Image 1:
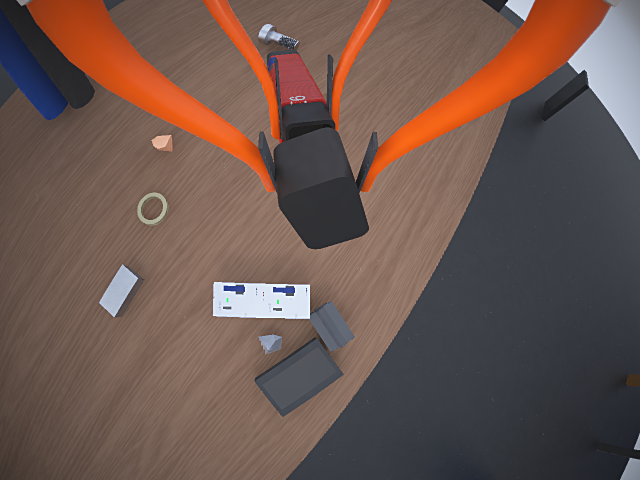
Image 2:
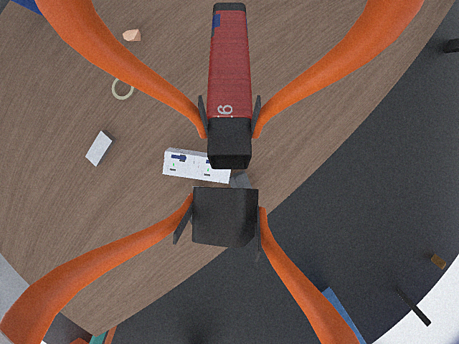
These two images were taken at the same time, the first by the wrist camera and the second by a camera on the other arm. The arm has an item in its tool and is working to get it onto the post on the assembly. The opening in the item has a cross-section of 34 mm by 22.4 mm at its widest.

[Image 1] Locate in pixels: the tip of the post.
(311, 153)
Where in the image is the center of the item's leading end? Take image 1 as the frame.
(316, 168)
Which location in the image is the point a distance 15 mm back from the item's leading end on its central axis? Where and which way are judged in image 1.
(323, 196)
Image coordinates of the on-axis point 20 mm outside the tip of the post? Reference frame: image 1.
(320, 182)
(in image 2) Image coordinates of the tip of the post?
(229, 163)
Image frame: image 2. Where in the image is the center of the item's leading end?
(229, 188)
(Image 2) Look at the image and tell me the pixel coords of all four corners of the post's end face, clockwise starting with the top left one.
(206, 154), (252, 154), (246, 169), (212, 169)
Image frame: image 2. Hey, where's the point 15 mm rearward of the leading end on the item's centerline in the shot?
(228, 217)
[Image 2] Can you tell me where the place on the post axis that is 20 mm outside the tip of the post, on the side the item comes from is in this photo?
(229, 201)
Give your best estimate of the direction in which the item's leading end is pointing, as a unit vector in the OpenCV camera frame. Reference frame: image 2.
[0.03, -1.00, 0.08]
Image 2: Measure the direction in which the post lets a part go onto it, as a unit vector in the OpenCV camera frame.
[0.00, -0.98, 0.20]
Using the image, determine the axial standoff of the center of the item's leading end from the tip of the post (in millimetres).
13
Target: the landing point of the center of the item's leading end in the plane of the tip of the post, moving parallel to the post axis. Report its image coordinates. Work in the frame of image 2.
(229, 162)
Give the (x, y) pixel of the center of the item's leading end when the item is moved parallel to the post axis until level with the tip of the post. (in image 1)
(310, 149)
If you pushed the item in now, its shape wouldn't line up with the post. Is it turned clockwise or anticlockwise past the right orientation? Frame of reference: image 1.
It's turned anticlockwise past it.
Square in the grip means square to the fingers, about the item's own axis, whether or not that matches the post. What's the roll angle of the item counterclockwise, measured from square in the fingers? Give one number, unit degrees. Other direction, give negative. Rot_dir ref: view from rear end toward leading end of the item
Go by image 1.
17.0
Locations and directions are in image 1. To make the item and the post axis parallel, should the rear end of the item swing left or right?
right
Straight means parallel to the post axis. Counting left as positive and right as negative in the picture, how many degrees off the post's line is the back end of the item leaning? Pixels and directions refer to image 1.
3.5°
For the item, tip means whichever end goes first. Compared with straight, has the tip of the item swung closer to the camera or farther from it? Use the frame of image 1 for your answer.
closer
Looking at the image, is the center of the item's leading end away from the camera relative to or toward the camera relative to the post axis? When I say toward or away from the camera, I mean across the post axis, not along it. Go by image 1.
toward
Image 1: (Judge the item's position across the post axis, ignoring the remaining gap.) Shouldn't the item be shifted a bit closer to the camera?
No
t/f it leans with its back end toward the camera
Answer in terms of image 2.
false
